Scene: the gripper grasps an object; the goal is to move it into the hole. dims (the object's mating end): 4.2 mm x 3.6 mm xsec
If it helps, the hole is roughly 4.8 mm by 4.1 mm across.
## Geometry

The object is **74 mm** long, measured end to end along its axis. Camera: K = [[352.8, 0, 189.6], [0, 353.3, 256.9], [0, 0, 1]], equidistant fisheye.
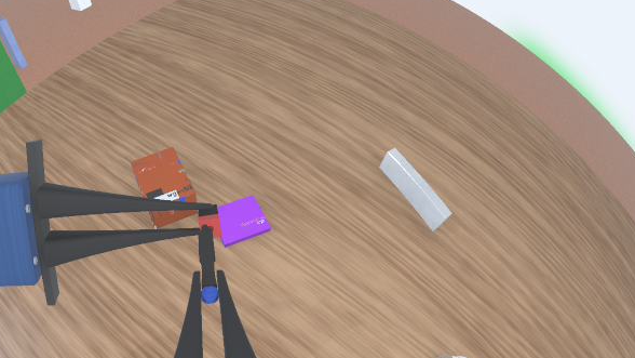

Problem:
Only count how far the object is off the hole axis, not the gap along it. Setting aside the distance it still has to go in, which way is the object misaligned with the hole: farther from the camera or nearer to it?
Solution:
Nearer
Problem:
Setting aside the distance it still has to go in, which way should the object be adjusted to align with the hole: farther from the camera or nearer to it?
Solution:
Farther
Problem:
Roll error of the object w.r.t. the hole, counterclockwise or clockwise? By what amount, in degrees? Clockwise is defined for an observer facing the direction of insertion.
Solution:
Hard to tell from this view: probably between 24° clockwise and 16° counterclockwise. A closer look or another angle would help.
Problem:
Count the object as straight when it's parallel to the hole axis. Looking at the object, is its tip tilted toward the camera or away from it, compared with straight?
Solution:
toward
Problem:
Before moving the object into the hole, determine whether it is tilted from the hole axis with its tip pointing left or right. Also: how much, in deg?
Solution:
0°
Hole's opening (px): [210, 229]
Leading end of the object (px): [204, 227]
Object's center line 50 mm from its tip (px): [208, 271]
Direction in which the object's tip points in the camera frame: [0.01, -0.50, 0.86]
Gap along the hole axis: 1.9 mm
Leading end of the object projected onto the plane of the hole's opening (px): [204, 225]
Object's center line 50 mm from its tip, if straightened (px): [207, 263]
